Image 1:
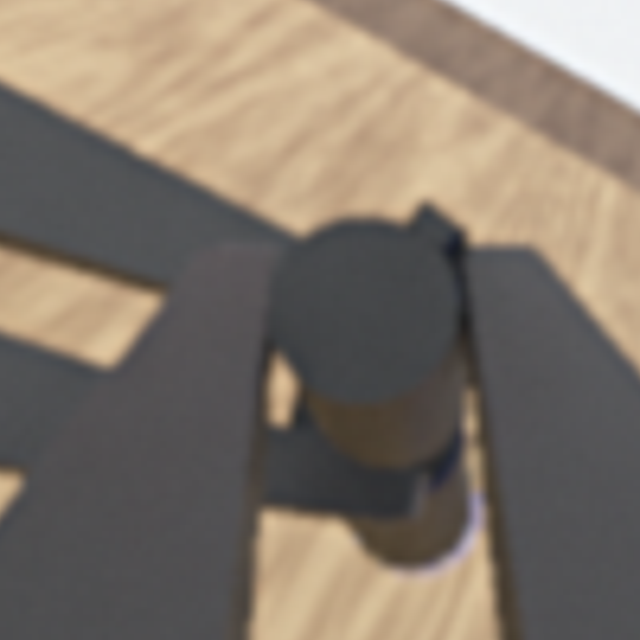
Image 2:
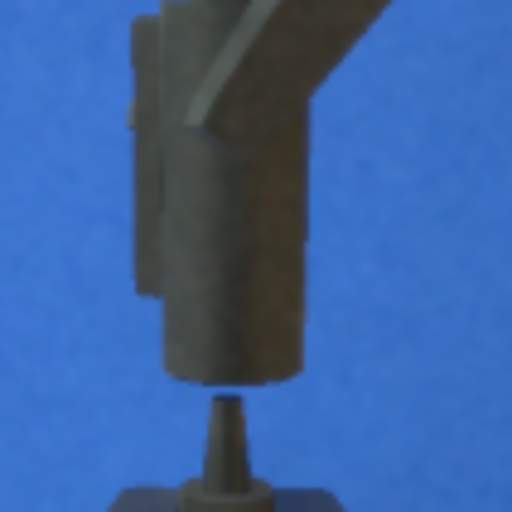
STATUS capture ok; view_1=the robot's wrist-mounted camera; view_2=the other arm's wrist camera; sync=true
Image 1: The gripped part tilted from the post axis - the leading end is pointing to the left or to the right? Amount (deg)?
0°

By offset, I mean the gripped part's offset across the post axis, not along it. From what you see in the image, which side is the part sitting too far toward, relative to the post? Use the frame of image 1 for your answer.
The right

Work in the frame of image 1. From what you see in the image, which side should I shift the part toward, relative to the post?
The left

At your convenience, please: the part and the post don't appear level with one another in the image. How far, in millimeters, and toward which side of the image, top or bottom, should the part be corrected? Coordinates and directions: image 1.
Toward the top, 1.3 mm

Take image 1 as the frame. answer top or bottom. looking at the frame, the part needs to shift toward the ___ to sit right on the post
top
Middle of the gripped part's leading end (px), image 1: (389, 390)
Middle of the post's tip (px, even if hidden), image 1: (361, 379)
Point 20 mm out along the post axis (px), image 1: (341, 326)
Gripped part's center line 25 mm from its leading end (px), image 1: (366, 323)
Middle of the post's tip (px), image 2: (227, 397)
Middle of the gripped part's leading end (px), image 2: (232, 370)
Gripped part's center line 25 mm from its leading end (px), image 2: (236, 62)
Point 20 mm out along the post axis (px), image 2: (229, 152)
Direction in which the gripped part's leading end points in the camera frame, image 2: [0.01, 0.95, 0.32]
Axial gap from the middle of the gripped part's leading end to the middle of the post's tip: 1.7 mm
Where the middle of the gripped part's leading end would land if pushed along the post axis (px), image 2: (232, 390)
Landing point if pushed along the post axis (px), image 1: (390, 394)

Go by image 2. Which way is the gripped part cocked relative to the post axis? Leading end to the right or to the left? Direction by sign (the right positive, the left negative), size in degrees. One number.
0

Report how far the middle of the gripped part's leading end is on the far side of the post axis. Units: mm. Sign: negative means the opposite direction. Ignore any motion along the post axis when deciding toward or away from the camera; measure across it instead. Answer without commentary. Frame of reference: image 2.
+2.6

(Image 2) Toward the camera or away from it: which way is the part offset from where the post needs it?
Away
